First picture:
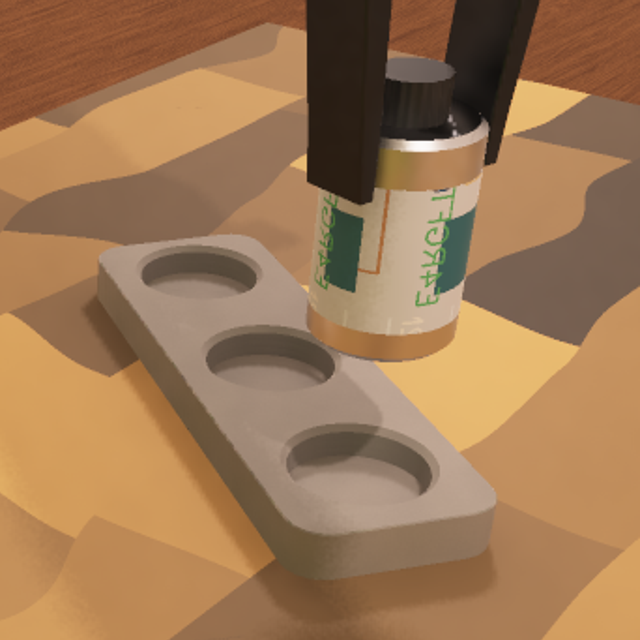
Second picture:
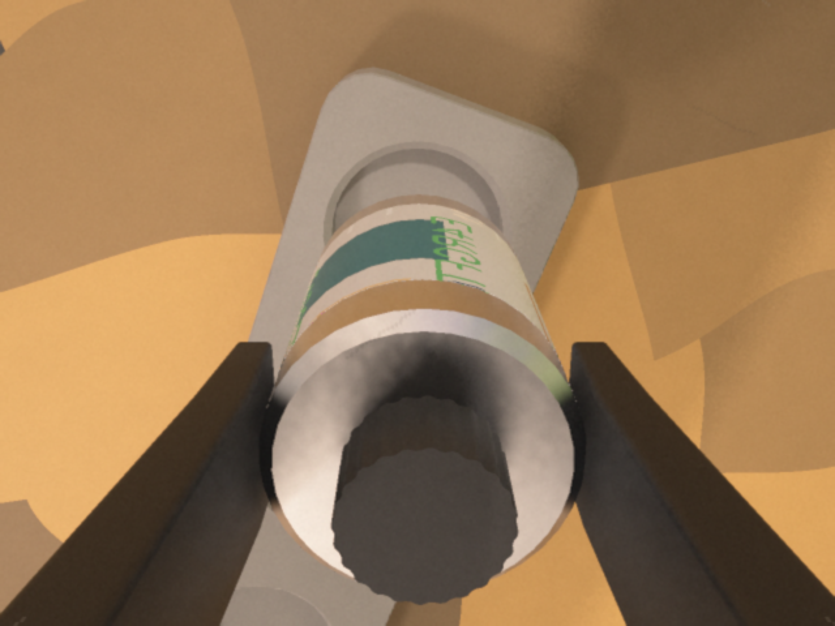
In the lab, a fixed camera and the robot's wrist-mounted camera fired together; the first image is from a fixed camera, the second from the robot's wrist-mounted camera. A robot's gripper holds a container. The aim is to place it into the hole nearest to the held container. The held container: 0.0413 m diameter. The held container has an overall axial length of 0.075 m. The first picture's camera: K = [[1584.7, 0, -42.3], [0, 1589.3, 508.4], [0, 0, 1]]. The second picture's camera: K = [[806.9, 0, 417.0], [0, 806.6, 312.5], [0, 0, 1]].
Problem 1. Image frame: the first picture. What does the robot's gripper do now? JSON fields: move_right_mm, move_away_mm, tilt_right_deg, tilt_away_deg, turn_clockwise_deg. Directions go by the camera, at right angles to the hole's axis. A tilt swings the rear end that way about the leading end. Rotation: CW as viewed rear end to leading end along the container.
{"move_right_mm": -0.4, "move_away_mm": 0.4, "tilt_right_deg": 0, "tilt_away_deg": 0, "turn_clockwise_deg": 0}
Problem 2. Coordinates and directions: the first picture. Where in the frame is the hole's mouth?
[359, 462]
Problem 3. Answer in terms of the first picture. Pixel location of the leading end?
[379, 330]
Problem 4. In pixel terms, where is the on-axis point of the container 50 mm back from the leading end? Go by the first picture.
[401, 162]
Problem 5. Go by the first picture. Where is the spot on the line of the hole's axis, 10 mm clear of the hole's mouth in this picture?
[363, 433]
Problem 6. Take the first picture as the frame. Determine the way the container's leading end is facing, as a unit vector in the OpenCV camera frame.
[0.03, 0.83, 0.55]
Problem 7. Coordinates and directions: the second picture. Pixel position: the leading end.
[418, 295]
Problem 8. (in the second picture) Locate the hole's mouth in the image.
[417, 236]
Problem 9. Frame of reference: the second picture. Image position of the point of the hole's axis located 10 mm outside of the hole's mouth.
[417, 248]
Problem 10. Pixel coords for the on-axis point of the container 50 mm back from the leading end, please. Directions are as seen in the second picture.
[421, 419]
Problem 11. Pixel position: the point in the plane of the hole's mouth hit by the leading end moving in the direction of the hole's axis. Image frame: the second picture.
[417, 234]
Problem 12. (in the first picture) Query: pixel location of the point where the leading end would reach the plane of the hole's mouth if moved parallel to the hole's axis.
[360, 463]
